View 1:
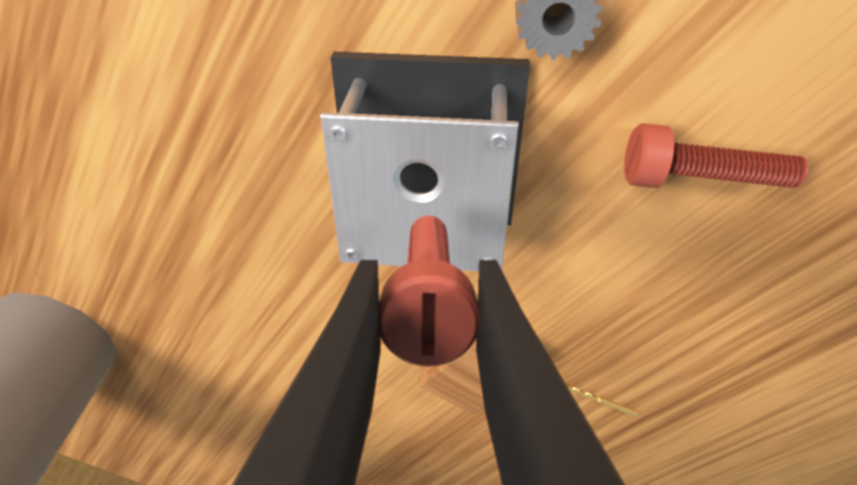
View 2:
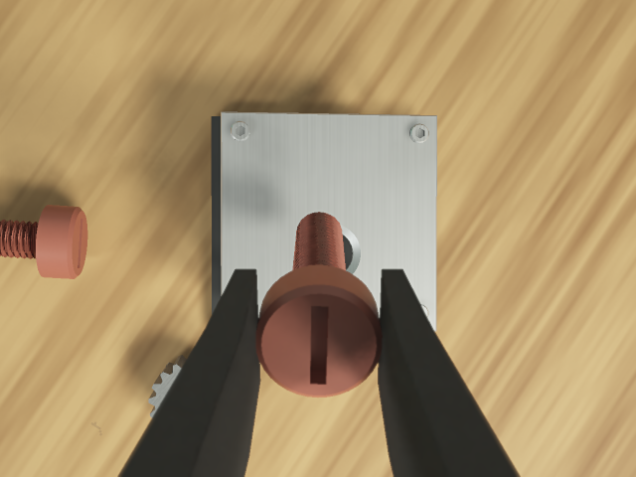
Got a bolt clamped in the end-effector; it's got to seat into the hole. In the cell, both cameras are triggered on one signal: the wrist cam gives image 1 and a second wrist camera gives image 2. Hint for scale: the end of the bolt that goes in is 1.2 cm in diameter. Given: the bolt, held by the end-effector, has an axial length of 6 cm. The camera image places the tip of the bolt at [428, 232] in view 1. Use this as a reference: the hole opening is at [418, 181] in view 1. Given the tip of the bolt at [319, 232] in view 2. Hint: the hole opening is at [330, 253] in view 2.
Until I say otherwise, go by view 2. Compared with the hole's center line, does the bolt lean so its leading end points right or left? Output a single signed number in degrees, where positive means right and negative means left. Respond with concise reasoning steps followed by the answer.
Leading end at [319, 232]
50 mm back along its center line: [319, 320]
If it were straight, that would be at [345, 232]
The difference has a component of 24.7 px left
At about 5.28 px/mm, that's 24.7 / 5.28 = 4.7 mm
Its back end leans asin(4.7 / 50) = 5° that way, so its leading end points right
Answer: 5

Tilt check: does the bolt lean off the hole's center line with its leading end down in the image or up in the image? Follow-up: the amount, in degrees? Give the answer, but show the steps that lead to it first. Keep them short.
Leading end at [319, 232]
50 mm back along its center line: [319, 320]
If it were straight, that would be at [345, 232]
The difference has a component of 89.3 px down in the image
At about 5.31 px/mm, that's 89.3 / 5.31 = 16.8 mm
Its back end leans asin(16.8 / 50) = 20° that way, so its leading end points up in the image
Answer: Up, 20 deg

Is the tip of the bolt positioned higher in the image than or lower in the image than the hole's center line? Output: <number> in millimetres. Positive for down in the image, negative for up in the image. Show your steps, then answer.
Leading end at [319, 232], hole at [330, 253]
Gap along the axis ≈ 19.4 mm
Pushed straight in, it lands at [312, 232]
Its miss has a component of 20.8 px up in the image
Scale that way ≈ 3.53 px/mm
Offset = 20.8 / 3.53 = 5.9 mm
Answer: -5.9

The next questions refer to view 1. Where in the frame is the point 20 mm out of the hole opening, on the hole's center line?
[411, 217]

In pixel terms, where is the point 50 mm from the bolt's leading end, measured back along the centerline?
[428, 304]

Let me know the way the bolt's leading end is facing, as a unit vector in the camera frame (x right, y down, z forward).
[0.00, -0.35, 0.94]

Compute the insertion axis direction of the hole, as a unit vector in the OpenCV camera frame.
[0.10, -0.64, 0.76]

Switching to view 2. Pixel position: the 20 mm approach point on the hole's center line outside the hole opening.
[339, 255]

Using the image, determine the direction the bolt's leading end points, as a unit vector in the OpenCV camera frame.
[0.00, -0.35, 0.94]

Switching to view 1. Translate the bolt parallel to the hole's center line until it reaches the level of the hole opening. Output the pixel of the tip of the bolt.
[434, 196]

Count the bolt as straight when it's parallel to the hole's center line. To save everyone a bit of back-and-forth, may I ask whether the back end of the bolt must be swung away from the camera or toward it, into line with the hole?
Away

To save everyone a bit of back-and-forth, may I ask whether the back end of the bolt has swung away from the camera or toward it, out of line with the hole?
Toward
